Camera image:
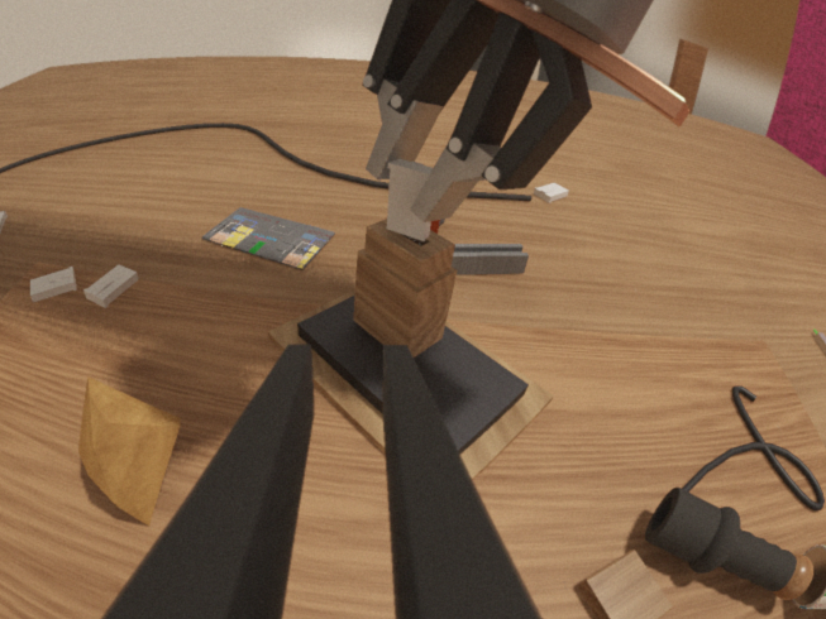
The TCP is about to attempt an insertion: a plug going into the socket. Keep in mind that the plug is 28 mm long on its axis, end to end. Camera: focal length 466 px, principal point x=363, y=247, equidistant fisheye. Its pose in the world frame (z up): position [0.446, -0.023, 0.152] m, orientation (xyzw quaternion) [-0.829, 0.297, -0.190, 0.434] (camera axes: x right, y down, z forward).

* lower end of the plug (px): x=407, y=232
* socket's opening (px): x=410, y=234
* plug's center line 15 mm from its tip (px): x=410, y=197
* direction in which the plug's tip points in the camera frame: [-0.02, 0.81, 0.59]
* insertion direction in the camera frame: [-0.06, 0.83, 0.55]
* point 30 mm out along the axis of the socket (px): x=419, y=162
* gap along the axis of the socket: 0.0016 m
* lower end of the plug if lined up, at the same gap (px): x=410, y=231
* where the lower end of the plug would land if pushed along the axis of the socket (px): x=407, y=236
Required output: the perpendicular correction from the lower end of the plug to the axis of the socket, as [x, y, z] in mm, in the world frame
[1.8, 0.0, 0.0]
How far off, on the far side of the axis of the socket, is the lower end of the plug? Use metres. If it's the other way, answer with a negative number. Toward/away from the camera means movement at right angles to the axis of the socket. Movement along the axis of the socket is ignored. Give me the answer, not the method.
-0.0014
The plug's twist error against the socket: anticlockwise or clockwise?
The twist error is anticlockwise.
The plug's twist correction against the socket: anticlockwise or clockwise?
The twist correction is clockwise.
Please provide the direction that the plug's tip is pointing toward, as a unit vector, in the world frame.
[0.05, 0.01, -1.00]
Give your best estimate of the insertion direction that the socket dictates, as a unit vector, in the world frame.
[0.00, 0.00, -1.00]
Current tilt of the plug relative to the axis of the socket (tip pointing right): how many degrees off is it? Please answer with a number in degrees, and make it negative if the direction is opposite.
+2
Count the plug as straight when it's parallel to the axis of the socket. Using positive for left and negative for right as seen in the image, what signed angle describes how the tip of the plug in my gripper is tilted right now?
-2°
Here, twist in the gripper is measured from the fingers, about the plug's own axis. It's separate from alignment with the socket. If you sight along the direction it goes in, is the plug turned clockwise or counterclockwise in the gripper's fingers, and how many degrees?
Counterclockwise, 20 degrees
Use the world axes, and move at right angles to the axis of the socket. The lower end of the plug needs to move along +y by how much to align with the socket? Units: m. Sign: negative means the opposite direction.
0.0000
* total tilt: 3°
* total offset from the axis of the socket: 0.0018 m
